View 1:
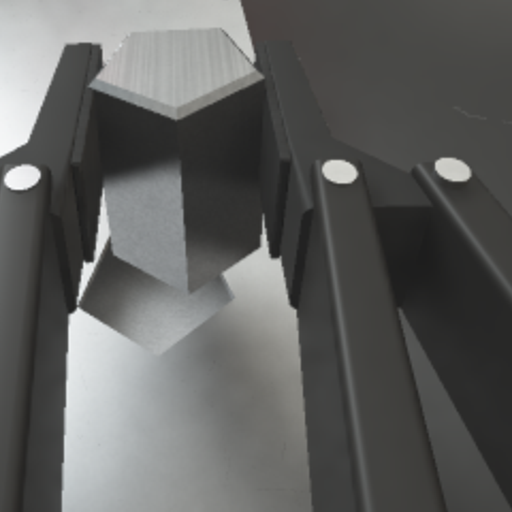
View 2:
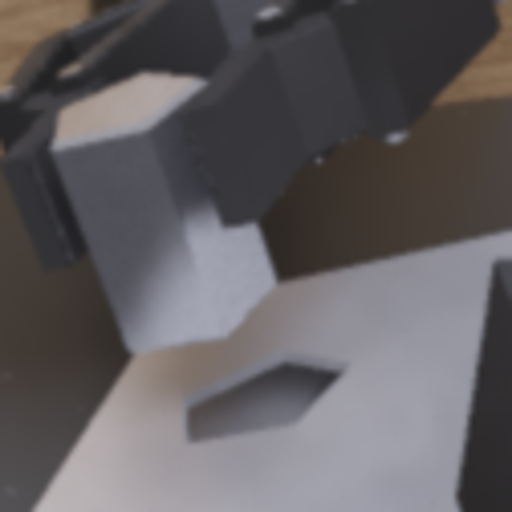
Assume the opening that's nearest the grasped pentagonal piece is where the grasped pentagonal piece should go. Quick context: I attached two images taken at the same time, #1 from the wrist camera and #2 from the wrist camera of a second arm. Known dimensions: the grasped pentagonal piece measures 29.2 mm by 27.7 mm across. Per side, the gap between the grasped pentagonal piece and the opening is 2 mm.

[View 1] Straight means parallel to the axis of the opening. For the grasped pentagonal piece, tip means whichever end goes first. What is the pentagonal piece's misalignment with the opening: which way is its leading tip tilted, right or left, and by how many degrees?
Right, 2 degrees
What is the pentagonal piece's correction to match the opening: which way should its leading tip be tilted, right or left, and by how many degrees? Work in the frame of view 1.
Left, 2 degrees
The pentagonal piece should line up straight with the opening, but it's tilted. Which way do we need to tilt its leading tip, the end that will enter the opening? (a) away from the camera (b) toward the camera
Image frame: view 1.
a
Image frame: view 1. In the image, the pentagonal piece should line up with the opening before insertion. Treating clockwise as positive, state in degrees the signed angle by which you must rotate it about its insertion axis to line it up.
-2°
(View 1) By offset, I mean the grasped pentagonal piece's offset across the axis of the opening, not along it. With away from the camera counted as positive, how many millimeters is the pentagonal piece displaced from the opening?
-2.5 mm
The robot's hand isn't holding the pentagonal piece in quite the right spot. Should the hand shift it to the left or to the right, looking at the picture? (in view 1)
It should shift it to the left.
